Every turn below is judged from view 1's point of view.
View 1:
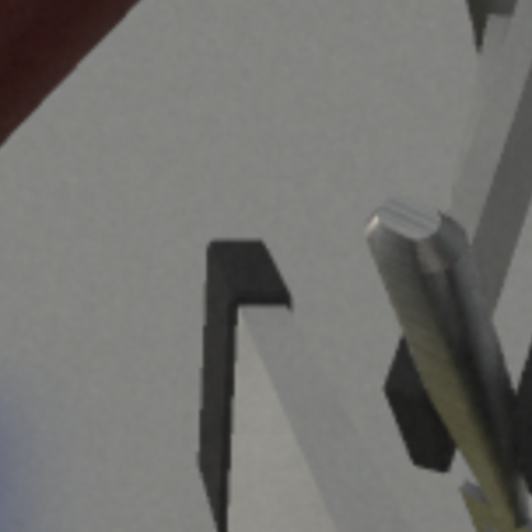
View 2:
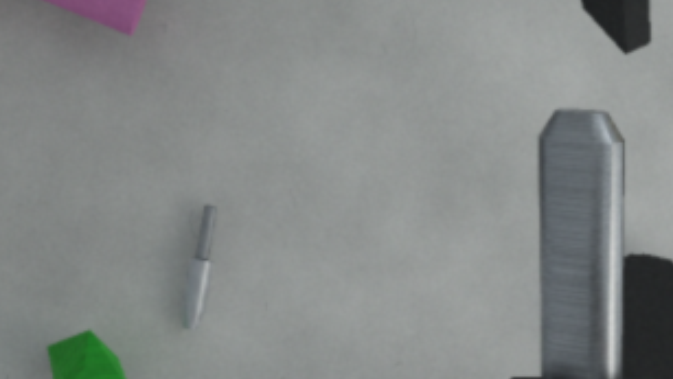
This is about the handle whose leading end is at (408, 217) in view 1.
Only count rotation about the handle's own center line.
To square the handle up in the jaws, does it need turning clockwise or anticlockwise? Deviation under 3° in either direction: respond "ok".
Anticlockwise
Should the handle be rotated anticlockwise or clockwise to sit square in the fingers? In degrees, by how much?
Anticlockwise, 18°
